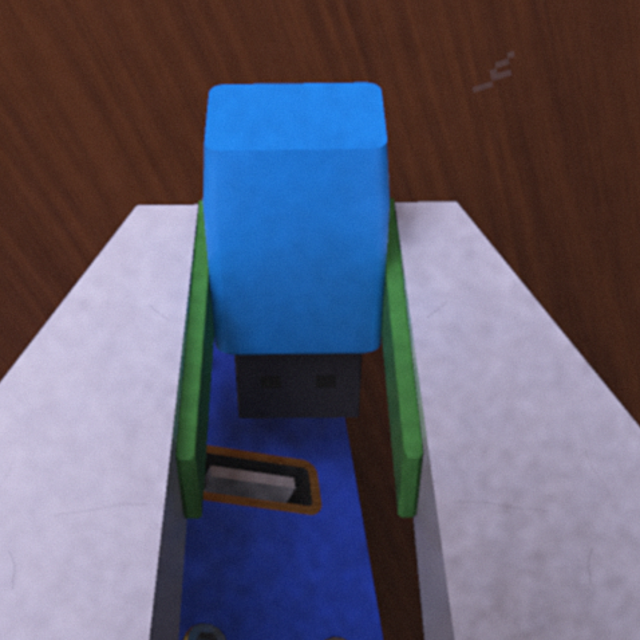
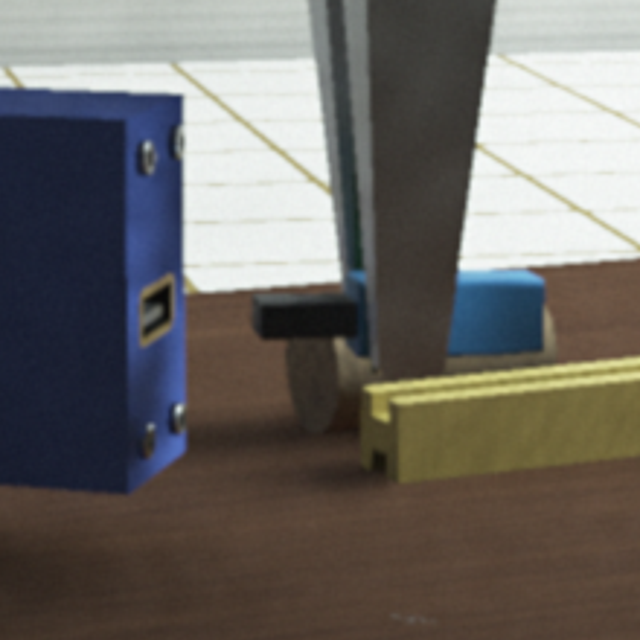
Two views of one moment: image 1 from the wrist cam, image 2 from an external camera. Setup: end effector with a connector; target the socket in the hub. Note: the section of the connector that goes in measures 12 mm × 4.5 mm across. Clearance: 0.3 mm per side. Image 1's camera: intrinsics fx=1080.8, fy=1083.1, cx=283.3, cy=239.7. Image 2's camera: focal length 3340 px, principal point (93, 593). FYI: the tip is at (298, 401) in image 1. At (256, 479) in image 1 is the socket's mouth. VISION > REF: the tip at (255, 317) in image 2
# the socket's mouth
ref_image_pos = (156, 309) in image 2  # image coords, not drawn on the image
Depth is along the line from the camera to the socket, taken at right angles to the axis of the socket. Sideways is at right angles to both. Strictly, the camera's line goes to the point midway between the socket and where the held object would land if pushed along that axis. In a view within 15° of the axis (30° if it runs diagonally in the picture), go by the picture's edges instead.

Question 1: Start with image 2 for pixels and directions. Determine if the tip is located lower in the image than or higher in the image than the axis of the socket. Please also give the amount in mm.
0 mm
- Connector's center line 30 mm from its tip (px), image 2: (494, 312)
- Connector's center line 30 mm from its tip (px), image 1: (295, 165)
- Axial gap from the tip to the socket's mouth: 13 mm
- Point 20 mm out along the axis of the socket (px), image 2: (310, 318)
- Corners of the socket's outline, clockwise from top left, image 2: (141, 299), (171, 280), (171, 320), (141, 339)
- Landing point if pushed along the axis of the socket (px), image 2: (156, 311)
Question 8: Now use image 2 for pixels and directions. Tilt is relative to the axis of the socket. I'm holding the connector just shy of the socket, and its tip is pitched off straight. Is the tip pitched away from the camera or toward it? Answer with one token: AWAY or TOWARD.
TOWARD
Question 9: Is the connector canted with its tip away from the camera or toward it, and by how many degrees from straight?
Tip toward the camera, 21°
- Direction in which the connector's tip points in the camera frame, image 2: [-1.00, 0.03, -0.05]
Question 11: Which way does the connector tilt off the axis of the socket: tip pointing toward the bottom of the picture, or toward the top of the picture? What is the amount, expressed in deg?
Down, 4 deg
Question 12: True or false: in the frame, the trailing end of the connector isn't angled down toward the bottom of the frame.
True
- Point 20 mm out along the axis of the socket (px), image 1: (325, 356)
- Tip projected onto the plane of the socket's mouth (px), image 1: (256, 477)
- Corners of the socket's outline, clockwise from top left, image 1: (199, 451), (308, 468), (313, 507), (201, 491)
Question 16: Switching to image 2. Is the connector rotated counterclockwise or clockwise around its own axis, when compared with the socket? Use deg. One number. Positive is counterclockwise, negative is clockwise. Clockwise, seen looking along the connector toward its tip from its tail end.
-5
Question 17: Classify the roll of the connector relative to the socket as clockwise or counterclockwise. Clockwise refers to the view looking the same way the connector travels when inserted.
Clockwise
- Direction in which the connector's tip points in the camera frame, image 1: [0.02, 0.75, 0.67]
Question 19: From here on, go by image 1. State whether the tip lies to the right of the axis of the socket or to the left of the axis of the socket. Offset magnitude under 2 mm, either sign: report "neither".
neither
